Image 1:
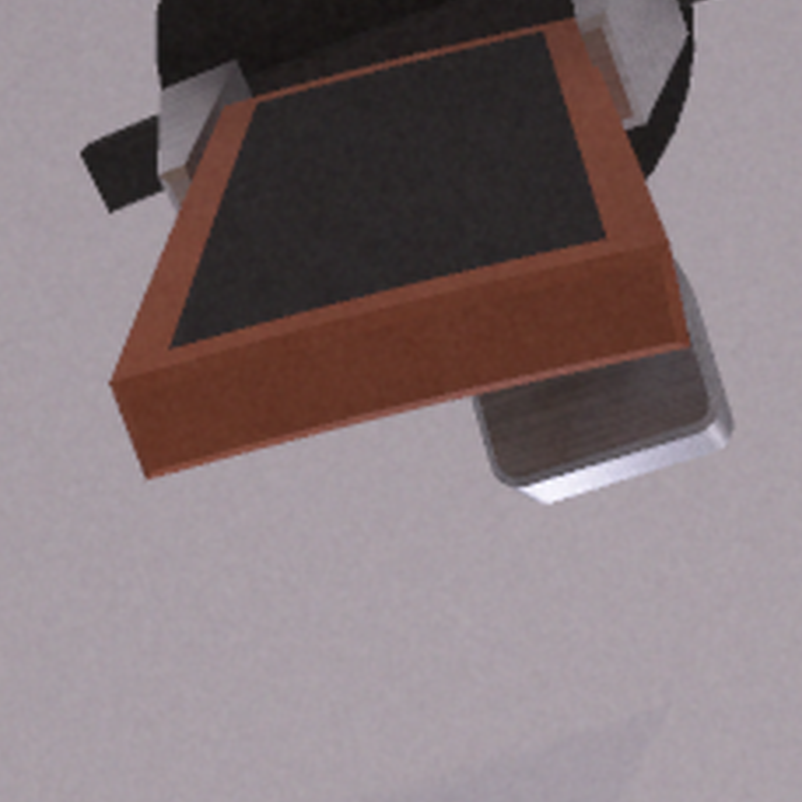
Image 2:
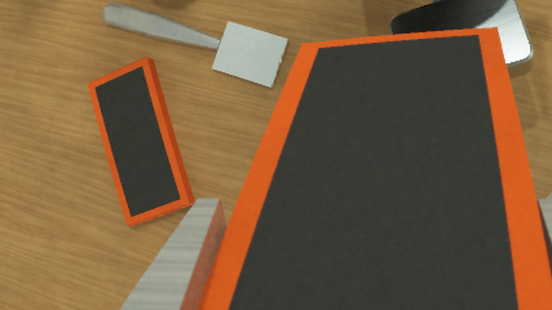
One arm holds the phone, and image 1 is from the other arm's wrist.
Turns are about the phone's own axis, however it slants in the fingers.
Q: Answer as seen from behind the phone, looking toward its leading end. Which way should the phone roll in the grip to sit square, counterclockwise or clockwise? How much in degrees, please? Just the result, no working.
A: 6.7° clockwise

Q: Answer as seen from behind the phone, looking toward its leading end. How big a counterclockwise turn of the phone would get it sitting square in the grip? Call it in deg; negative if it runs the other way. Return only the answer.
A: -6.7
